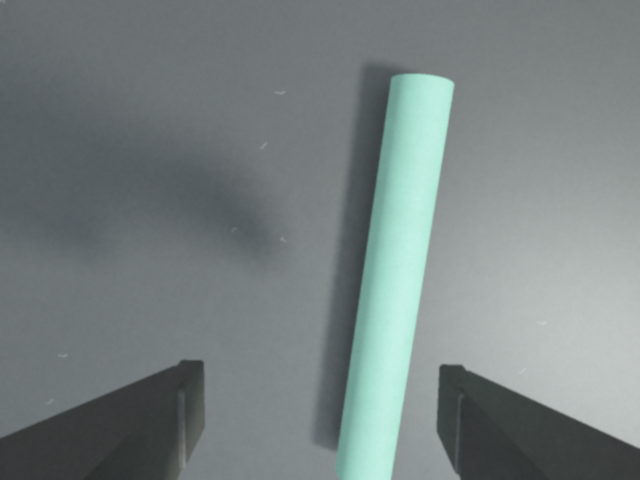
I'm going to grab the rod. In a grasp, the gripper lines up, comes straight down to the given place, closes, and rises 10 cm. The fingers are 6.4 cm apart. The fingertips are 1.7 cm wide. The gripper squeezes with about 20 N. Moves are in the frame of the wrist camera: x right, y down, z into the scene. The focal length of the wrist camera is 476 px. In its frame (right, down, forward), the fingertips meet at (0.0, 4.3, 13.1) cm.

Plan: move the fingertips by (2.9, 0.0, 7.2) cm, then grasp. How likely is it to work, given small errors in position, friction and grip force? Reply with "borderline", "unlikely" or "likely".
borderline
